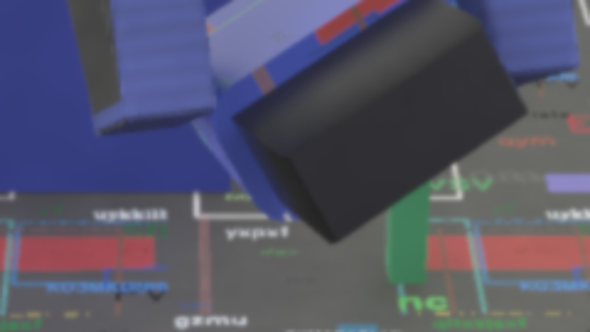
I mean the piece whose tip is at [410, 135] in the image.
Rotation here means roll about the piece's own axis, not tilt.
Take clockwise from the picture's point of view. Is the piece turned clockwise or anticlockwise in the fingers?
anticlockwise
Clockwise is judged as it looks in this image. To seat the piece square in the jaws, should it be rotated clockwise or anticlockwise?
clockwise
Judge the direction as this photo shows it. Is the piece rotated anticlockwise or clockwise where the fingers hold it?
anticlockwise
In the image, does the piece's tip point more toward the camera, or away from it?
toward
